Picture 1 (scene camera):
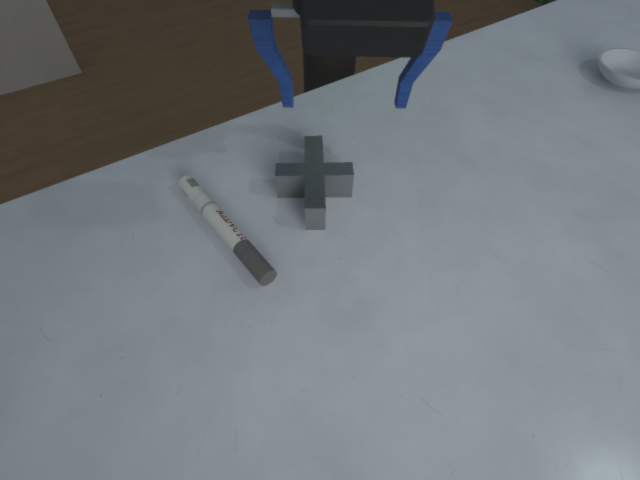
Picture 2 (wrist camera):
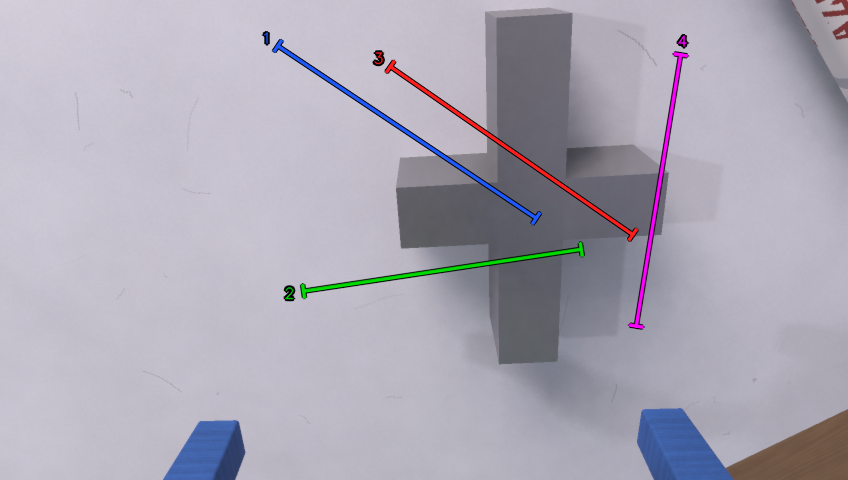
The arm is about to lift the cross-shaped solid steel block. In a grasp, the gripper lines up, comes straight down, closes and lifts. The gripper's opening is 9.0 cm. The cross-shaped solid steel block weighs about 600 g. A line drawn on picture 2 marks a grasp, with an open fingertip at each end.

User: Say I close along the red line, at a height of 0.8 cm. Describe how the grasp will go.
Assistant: It's held firmly, and lifts cleanly.
